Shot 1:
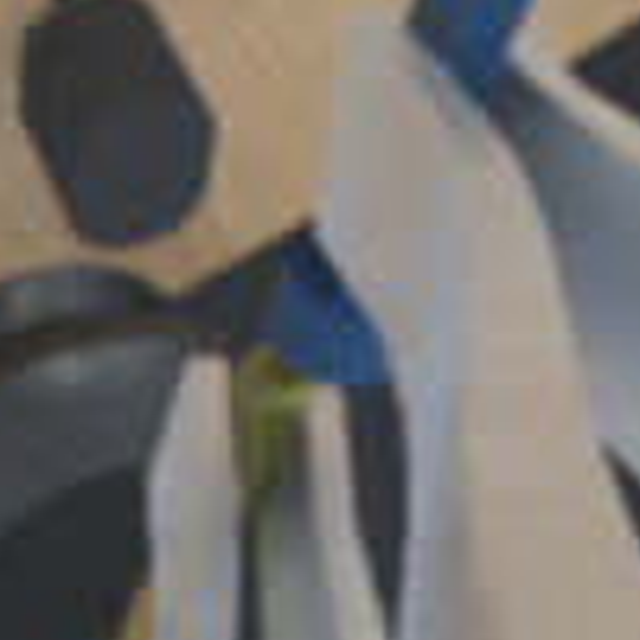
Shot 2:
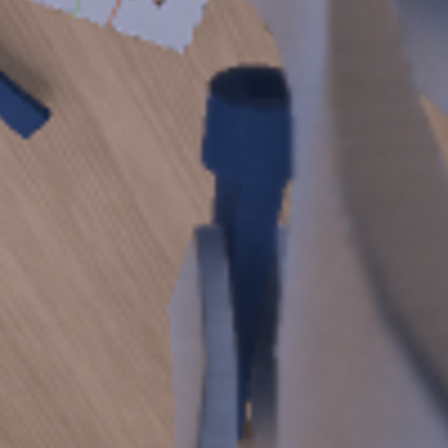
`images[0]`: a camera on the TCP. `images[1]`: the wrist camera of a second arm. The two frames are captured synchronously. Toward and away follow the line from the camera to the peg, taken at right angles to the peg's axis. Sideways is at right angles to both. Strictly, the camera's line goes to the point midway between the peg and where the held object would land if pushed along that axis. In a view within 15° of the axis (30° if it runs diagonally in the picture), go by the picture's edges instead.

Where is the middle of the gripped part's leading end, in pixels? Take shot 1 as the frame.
(333,332)
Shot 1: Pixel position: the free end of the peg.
(284,367)
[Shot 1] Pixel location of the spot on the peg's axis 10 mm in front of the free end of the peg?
(315,293)
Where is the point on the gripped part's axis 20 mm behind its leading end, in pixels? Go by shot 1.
(401,169)
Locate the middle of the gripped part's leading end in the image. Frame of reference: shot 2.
(262,85)
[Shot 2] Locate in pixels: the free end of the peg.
(291,36)
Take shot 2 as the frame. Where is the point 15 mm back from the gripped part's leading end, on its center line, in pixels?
(245,212)
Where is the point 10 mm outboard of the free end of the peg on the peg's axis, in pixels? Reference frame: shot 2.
(280,123)
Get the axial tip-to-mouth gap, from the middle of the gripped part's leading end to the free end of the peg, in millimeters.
5.4 mm
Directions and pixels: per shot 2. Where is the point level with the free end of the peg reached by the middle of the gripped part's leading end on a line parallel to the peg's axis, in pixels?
(268,37)
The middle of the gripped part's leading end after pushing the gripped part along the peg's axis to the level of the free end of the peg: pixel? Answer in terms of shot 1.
(316,371)
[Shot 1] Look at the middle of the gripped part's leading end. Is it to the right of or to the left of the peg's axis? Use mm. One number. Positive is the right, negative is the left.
2.5
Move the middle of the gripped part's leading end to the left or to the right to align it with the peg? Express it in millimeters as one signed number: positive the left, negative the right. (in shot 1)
2.5
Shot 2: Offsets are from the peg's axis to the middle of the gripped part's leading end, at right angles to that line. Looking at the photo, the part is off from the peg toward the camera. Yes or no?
Yes
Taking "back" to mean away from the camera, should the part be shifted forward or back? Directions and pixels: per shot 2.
back
